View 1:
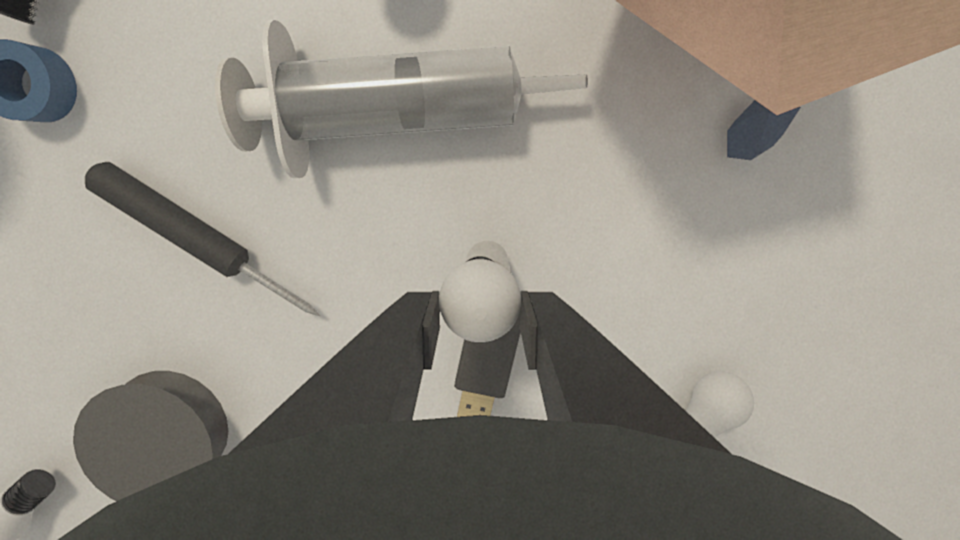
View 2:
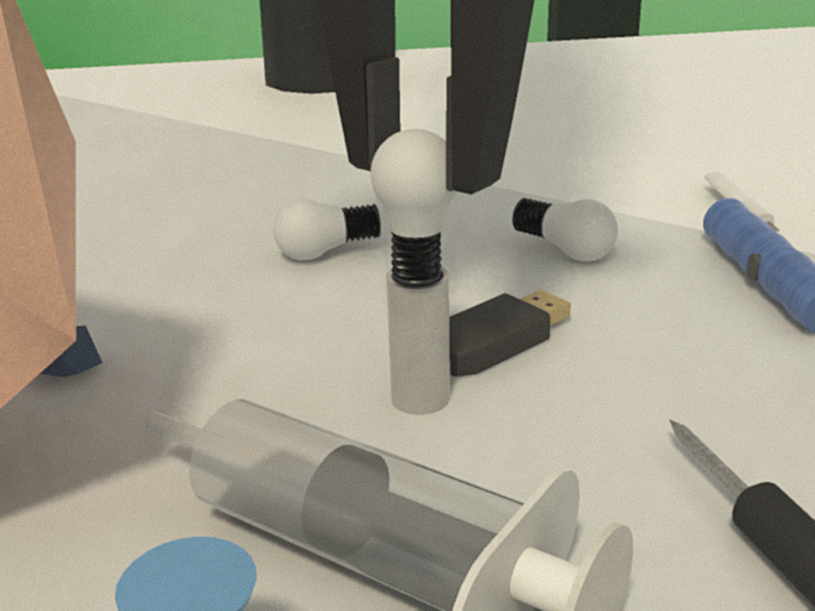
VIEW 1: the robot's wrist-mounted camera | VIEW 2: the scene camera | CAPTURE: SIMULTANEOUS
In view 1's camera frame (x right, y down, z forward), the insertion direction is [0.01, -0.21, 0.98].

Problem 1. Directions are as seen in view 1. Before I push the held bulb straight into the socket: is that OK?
No. Shift the held bulb 2.2 mm right and 3.3 mm toward the bottom of the picture. Then push it straight in.
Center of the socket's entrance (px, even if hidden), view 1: [487, 284]
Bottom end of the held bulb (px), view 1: [480, 275]
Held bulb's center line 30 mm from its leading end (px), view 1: [480, 307]
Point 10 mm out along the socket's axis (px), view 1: [487, 293]
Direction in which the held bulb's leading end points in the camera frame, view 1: [0.00, -0.24, 0.97]
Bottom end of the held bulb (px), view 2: [416, 275]
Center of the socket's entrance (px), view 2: [417, 275]
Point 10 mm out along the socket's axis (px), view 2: [416, 237]
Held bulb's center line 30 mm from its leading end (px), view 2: [415, 152]
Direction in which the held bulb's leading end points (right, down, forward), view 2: [0.01, 0.90, 0.43]
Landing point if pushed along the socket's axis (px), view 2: [416, 282]
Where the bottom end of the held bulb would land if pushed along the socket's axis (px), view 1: [480, 273]
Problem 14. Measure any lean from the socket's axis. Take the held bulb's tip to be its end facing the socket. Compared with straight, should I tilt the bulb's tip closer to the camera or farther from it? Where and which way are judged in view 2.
Farther from the camera.
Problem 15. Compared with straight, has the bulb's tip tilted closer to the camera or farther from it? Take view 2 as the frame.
Closer to the camera.
